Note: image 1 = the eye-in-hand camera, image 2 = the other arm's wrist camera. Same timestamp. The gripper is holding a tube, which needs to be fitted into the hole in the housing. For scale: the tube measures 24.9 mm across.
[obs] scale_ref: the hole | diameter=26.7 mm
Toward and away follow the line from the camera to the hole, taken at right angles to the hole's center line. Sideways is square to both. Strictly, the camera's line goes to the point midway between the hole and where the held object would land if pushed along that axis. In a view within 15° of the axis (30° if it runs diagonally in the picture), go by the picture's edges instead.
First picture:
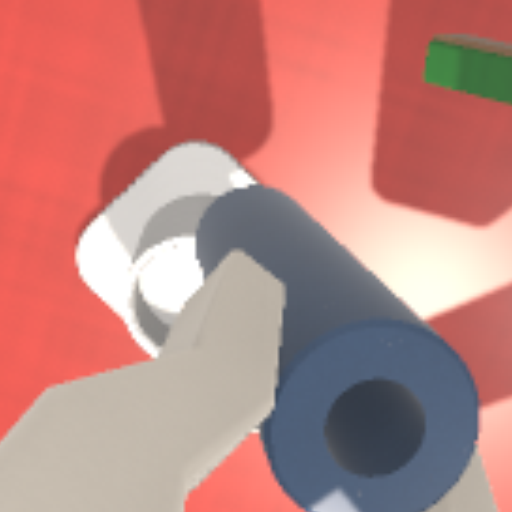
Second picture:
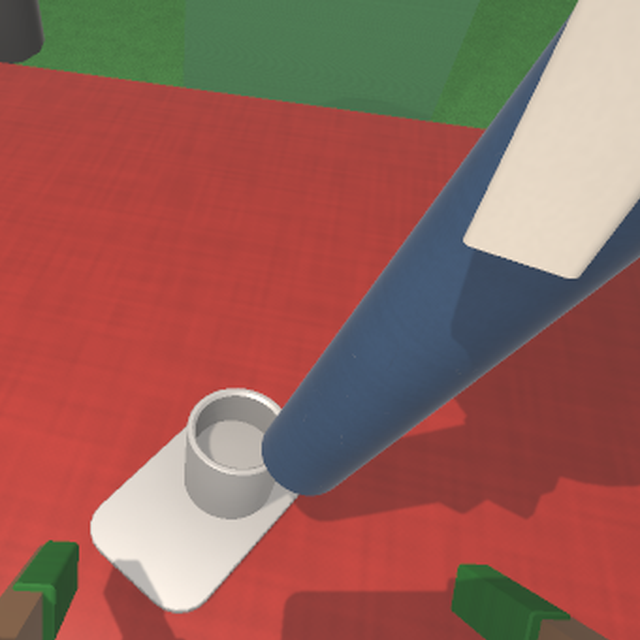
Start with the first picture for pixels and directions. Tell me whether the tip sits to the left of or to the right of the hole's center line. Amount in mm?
11.3 mm right
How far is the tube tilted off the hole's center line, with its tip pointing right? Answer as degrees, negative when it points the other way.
-7
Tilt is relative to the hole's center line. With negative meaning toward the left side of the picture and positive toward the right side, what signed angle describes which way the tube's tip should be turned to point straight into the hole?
+7°
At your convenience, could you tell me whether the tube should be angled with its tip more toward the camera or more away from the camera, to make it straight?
Toward
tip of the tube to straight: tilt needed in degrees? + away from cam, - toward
-9°
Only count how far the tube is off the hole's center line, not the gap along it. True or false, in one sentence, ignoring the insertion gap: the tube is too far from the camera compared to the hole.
False, it is not too far from the camera.
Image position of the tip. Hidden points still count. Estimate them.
[254, 243]
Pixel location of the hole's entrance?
[194, 304]
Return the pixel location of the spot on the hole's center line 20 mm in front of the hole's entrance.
[187, 341]
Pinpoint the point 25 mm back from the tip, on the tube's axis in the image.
[270, 268]
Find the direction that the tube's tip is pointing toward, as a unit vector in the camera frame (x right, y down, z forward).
[-0.18, -0.22, 0.96]
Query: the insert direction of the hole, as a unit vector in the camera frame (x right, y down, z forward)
[-0.04, -0.35, 0.94]
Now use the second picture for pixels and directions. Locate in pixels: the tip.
[303, 454]
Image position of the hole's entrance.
[239, 428]
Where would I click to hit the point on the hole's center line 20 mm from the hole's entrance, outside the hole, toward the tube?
[248, 387]
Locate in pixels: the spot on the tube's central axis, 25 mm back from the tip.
[344, 412]
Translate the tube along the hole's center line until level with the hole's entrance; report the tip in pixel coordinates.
[299, 463]
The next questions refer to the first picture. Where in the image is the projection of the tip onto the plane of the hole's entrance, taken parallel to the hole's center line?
[254, 235]
